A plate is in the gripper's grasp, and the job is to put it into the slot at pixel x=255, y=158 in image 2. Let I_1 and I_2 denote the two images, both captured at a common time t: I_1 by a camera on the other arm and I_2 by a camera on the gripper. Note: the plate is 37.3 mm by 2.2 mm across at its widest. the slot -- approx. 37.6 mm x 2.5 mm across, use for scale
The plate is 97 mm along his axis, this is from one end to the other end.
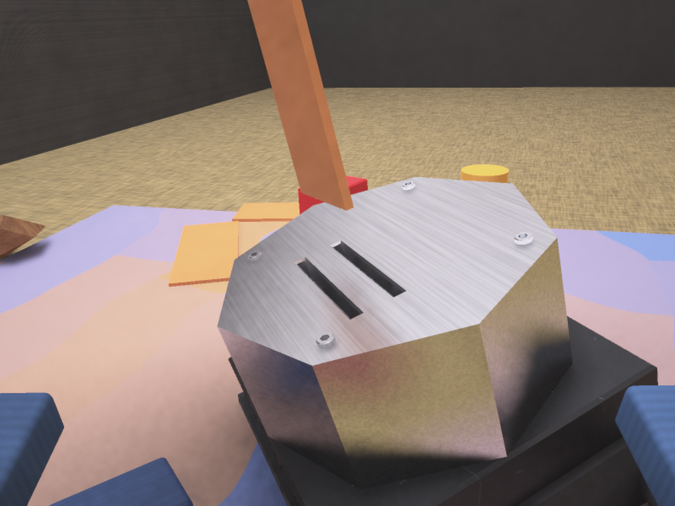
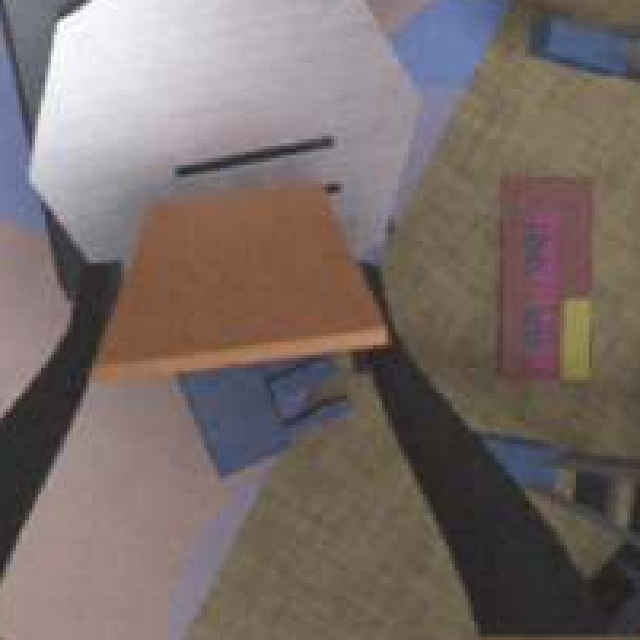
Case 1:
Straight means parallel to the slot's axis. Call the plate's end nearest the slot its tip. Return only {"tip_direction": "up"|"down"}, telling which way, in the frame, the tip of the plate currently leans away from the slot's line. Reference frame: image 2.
{"tip_direction": "down"}

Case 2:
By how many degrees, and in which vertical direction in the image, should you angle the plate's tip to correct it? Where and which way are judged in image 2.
4° up

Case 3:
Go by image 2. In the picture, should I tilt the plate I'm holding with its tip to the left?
Yes

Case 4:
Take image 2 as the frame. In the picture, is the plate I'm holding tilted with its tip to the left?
No

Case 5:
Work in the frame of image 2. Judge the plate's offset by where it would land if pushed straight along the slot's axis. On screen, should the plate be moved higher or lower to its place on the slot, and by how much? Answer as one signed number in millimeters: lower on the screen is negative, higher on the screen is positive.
+3.7 mm

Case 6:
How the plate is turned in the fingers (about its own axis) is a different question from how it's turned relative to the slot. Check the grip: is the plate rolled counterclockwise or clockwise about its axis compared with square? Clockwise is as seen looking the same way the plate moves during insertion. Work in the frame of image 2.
Counterclockwise

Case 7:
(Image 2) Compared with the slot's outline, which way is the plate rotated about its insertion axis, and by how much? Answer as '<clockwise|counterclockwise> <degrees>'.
clockwise 2

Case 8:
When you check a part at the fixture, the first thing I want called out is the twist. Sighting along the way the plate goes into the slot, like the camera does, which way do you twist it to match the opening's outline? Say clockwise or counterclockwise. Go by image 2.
counterclockwise

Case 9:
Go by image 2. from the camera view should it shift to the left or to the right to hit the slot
to the right

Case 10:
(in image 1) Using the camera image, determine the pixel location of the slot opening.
[364, 265]

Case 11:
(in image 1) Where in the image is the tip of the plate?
[324, 199]

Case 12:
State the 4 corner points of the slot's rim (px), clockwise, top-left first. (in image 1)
[332, 245], [340, 241], [403, 290], [394, 295]

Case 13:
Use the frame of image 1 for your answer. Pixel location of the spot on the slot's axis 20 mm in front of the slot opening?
[344, 199]

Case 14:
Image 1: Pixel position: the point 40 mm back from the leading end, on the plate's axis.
[282, 43]

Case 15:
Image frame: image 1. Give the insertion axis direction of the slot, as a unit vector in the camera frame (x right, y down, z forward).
[0.28, 0.85, 0.45]

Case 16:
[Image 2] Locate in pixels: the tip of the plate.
[236, 196]

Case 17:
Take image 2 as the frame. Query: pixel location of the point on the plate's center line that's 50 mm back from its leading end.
[237, 256]

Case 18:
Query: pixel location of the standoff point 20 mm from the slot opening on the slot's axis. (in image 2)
[272, 179]

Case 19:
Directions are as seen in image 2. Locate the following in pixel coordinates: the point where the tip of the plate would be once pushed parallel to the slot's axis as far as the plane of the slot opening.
[223, 174]

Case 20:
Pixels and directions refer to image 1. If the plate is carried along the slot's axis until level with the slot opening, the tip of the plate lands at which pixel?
[343, 259]
